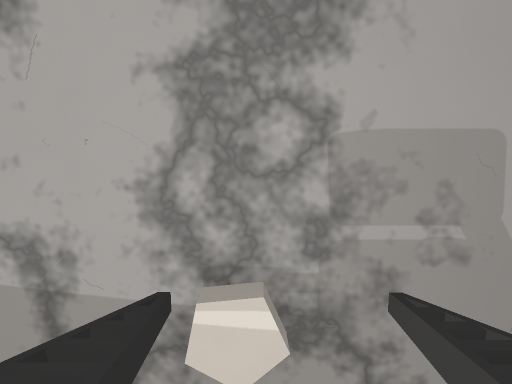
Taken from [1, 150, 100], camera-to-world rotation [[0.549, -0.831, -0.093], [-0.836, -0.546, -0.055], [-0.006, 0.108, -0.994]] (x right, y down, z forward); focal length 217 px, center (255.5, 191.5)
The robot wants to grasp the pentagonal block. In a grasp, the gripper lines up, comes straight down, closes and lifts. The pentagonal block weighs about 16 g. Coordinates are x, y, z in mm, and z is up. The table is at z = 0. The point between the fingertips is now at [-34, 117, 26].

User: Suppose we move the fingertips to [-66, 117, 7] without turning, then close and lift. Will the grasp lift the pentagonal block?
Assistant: Yes

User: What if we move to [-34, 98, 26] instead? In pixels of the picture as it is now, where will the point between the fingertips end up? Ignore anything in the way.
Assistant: [324, 329]

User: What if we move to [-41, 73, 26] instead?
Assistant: [367, 376]
